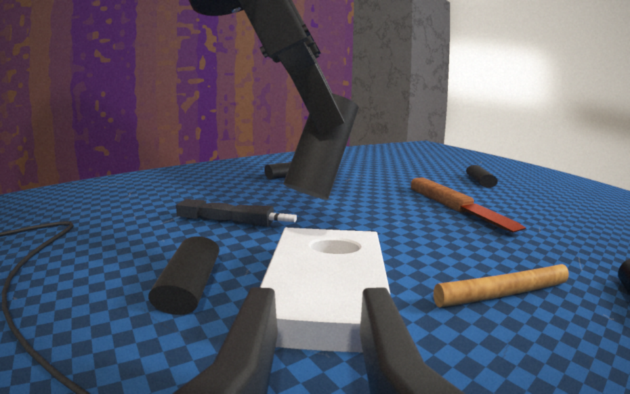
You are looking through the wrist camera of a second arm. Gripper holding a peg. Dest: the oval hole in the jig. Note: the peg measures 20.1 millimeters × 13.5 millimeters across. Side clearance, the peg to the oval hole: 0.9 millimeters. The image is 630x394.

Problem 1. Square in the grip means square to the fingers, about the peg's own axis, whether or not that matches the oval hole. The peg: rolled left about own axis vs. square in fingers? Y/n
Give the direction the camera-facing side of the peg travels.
yes
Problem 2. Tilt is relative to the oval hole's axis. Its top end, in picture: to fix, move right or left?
left
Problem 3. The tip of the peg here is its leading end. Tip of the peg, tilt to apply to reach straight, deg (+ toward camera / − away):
-26.2°
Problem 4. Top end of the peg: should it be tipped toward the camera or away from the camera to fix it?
toward
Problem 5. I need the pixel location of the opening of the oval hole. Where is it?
(335, 245)
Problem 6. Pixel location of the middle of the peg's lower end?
(305, 191)
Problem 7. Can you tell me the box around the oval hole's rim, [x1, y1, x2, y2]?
[310, 238, 359, 253]
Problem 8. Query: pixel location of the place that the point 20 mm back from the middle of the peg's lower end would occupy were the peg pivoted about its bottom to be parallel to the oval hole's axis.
(306, 144)
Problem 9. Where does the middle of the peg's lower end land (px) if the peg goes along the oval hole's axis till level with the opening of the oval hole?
(304, 244)
